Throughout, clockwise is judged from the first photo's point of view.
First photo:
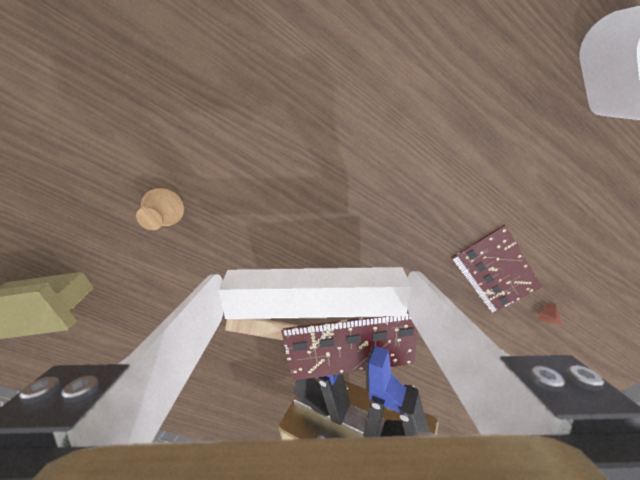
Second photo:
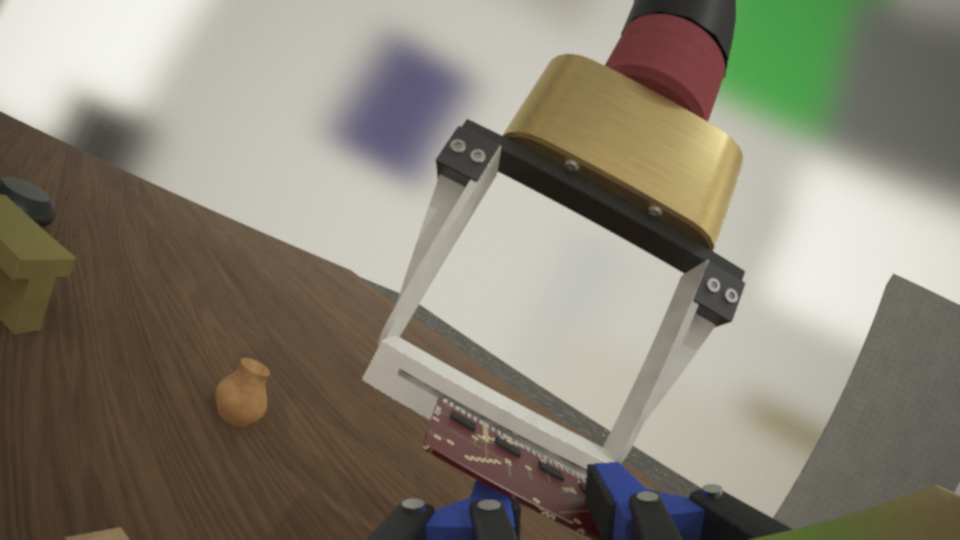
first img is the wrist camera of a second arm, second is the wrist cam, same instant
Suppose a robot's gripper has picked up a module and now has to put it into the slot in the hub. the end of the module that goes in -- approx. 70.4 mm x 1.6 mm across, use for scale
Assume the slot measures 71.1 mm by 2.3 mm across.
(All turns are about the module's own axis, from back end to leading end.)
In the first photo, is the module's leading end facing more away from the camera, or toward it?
toward

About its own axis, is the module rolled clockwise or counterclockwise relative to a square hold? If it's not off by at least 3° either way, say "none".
counterclockwise

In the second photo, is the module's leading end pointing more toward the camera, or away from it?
away

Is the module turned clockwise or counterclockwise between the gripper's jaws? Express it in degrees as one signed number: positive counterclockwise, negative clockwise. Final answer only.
32.0
